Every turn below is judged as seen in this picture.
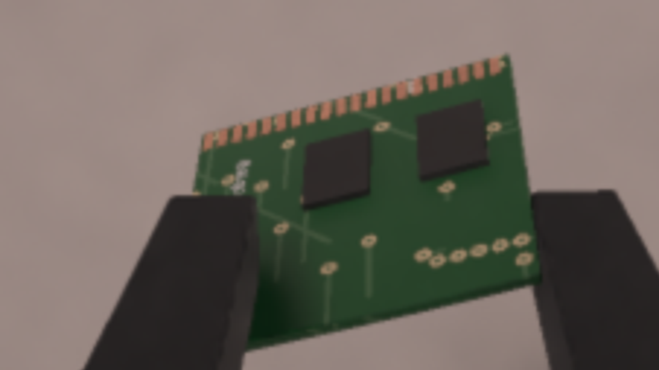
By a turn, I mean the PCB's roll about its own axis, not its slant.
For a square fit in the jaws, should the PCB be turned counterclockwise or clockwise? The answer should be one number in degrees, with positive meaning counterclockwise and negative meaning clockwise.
-17
